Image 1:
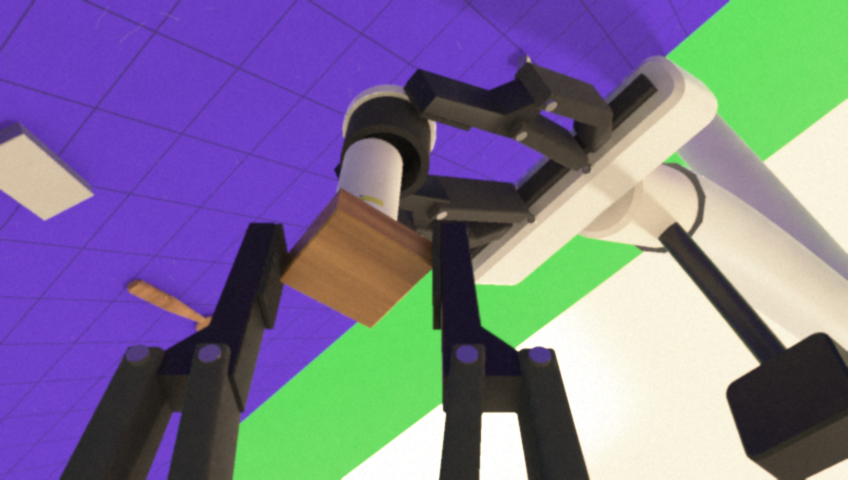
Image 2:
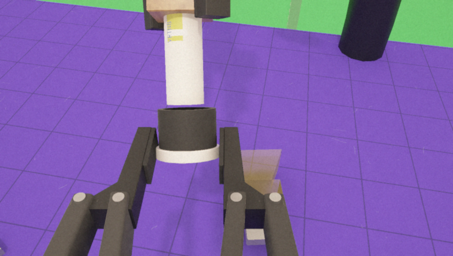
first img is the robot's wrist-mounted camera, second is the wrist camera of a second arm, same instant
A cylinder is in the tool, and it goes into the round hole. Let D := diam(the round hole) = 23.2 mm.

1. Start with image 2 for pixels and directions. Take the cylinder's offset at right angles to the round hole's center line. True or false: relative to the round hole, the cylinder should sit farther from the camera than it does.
False
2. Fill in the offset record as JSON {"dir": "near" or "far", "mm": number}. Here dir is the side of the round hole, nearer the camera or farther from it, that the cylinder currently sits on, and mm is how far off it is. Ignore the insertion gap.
{"dir": "far", "mm": 4}
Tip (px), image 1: (373, 163)
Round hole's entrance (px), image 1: (384, 164)
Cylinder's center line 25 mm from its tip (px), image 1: (365, 211)
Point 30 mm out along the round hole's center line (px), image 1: (376, 222)
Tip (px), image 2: (185, 103)
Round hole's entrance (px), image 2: (187, 108)
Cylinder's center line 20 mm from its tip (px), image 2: (184, 63)
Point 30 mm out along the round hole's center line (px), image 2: (185, 46)
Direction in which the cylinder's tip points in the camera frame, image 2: [0.02, 0.99, 0.11]
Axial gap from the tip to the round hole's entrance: 2 mm
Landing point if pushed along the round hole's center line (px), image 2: (185, 108)
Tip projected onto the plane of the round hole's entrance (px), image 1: (373, 160)
